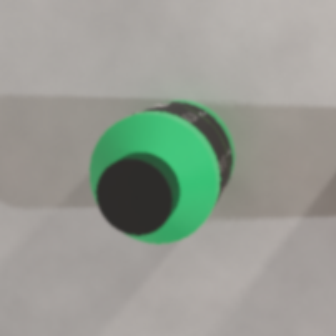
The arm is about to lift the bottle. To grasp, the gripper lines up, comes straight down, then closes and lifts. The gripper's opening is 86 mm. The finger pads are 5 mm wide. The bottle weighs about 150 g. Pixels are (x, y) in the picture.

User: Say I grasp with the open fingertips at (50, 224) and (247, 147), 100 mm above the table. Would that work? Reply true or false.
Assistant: true
